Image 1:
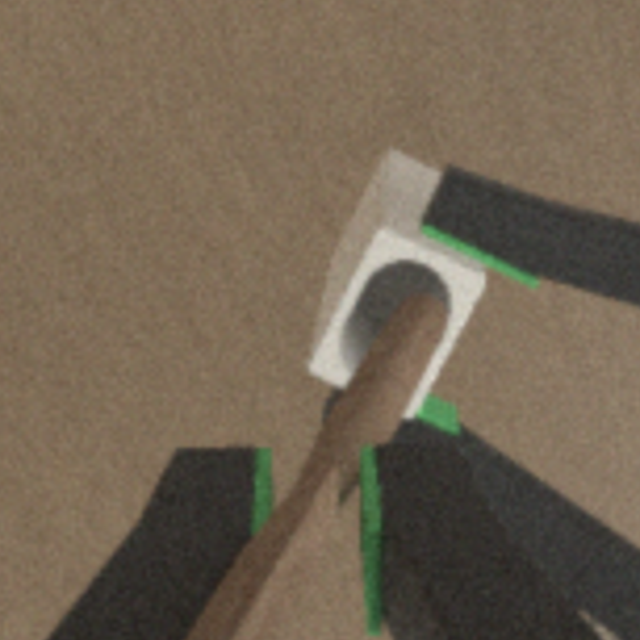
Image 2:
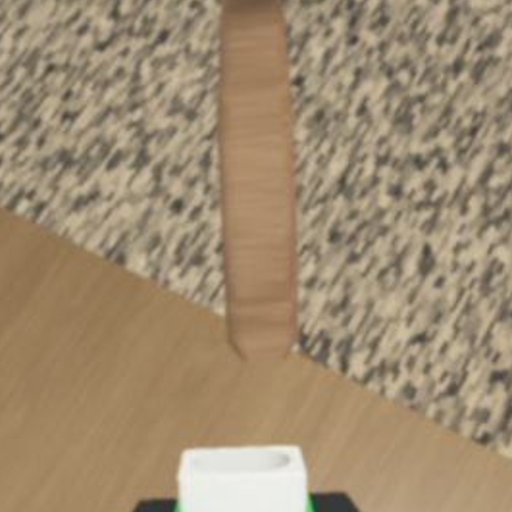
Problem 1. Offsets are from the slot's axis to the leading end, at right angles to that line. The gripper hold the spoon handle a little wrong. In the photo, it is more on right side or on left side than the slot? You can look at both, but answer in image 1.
Right side
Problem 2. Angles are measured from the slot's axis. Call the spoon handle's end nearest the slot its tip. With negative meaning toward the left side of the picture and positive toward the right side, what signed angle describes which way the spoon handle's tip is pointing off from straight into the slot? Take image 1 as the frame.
+7.0°
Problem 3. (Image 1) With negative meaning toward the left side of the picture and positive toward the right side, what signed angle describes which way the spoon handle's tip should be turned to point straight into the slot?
-7.0°
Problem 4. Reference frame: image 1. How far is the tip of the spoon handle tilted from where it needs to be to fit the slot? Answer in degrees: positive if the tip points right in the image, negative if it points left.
+7.0°
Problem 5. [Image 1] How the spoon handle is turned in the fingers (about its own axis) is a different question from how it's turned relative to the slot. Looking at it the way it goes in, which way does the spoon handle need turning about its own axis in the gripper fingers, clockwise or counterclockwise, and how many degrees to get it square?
29.5° counterclockwise
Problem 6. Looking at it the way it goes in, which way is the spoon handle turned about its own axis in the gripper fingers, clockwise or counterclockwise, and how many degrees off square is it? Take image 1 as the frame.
29.5° clockwise
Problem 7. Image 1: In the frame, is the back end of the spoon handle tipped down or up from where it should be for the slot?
up
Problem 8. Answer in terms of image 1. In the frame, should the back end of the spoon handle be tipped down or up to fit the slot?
down
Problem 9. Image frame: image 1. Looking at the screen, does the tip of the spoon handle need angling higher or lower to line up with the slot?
Higher
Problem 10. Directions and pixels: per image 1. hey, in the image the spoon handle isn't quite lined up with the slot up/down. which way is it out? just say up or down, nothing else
up
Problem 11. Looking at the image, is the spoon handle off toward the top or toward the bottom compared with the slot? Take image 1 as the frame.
It's off toward the top of the image.
